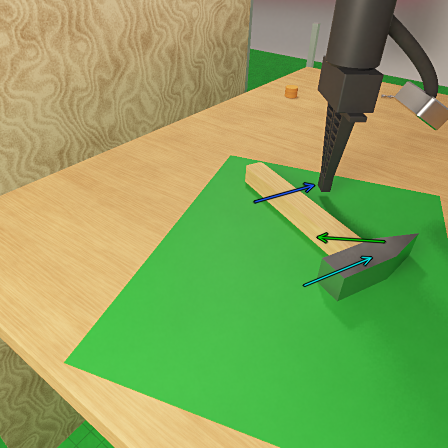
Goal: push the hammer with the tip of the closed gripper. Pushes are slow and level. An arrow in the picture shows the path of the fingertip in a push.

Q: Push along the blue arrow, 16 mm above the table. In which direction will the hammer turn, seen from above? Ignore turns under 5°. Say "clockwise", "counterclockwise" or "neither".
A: clockwise

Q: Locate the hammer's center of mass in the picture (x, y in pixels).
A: (357, 257)
